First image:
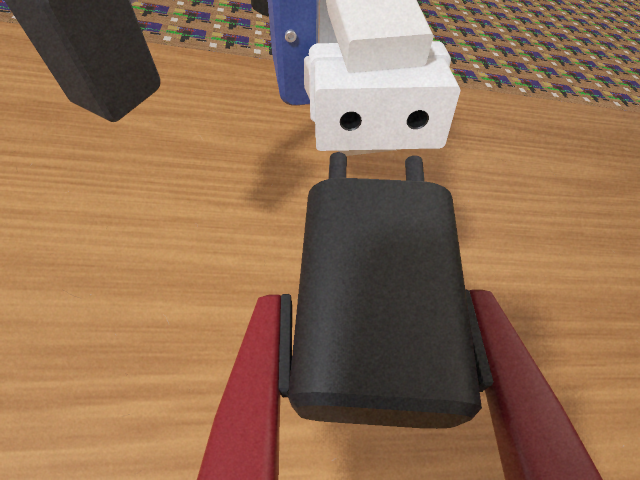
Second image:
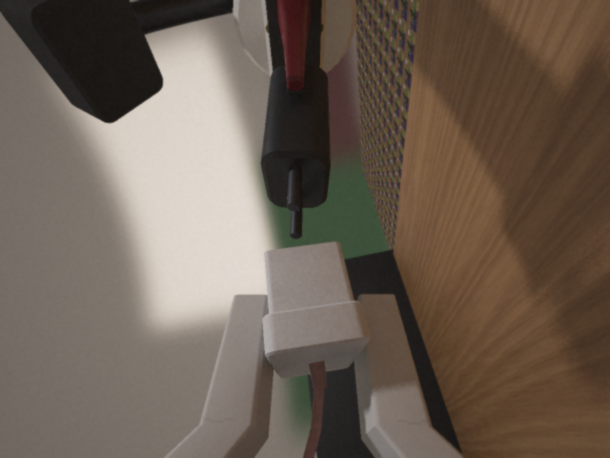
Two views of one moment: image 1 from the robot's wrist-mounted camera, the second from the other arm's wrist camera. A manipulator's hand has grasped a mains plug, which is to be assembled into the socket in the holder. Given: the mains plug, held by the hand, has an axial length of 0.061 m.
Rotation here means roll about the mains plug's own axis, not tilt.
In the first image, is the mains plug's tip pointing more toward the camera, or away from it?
Away
